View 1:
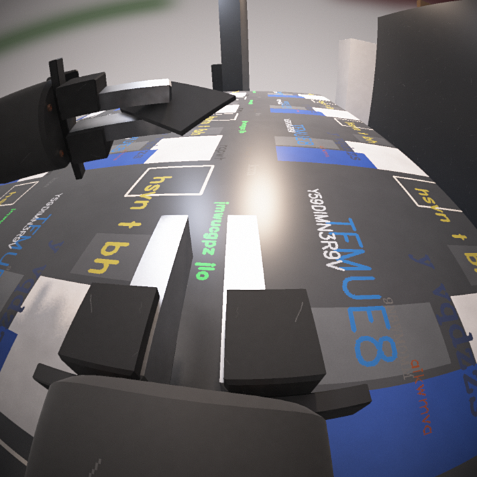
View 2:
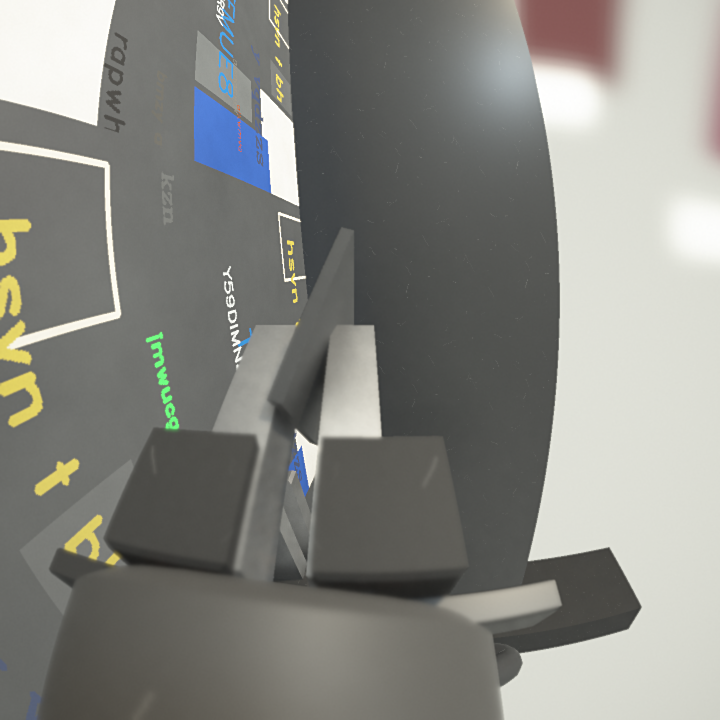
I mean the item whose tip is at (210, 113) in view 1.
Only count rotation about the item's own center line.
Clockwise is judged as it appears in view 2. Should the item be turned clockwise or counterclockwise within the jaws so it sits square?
Counterclockwise
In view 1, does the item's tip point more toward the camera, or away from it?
Toward
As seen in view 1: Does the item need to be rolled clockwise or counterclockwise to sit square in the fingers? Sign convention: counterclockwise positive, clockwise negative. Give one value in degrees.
-17.7
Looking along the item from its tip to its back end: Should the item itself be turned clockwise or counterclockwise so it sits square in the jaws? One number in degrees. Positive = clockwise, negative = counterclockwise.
17.7
